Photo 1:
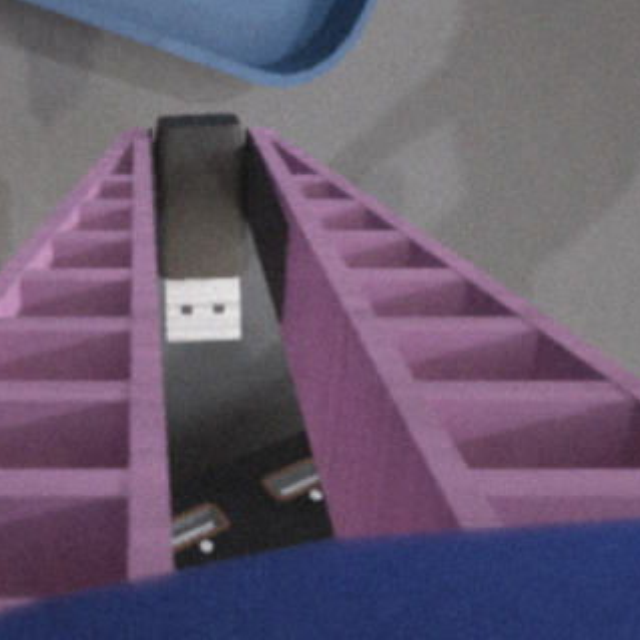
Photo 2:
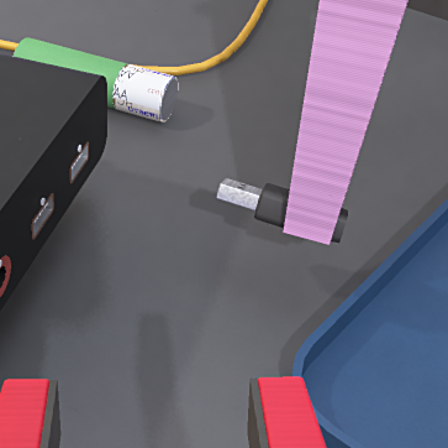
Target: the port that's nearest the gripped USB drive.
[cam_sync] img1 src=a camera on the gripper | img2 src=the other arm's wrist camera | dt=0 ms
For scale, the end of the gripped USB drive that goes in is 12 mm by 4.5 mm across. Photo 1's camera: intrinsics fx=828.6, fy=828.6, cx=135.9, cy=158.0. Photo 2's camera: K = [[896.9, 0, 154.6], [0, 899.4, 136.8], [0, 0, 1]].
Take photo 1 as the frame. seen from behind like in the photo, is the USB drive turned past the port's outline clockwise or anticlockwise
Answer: clockwise
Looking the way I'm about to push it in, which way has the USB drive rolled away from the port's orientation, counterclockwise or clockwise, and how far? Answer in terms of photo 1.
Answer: Clockwise, 29.9°.
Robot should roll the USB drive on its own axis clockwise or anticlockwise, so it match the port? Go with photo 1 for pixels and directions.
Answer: anticlockwise
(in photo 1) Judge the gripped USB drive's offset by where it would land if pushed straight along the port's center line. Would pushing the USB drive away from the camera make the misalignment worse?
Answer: No
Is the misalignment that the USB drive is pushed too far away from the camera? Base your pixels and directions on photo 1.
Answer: No
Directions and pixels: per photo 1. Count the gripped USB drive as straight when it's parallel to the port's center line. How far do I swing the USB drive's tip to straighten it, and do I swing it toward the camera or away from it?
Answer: 4.2°, away from the camera
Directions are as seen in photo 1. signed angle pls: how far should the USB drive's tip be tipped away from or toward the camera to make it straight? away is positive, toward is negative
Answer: +4.2°
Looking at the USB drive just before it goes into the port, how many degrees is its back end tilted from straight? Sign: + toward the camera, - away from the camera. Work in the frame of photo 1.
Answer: -4.2°
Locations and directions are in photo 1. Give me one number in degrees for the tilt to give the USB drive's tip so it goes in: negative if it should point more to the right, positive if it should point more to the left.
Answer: +3.6°
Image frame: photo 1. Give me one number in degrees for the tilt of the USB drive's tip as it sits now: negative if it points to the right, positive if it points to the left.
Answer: -3.6°
